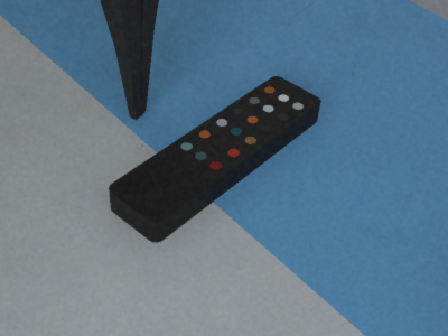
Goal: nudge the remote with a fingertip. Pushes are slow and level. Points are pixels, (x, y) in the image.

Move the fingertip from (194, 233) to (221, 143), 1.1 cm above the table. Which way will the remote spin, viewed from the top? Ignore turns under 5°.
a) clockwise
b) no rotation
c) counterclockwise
a
